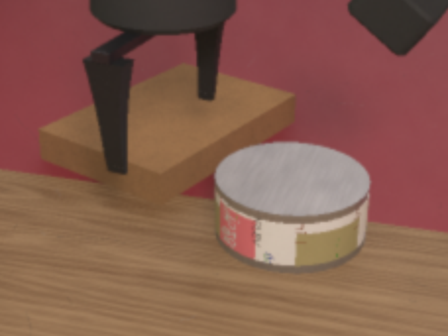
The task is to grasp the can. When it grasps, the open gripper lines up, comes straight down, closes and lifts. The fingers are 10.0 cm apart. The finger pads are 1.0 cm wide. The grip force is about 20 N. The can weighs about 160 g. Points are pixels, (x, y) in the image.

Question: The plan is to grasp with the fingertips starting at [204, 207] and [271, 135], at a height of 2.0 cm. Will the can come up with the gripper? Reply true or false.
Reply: false
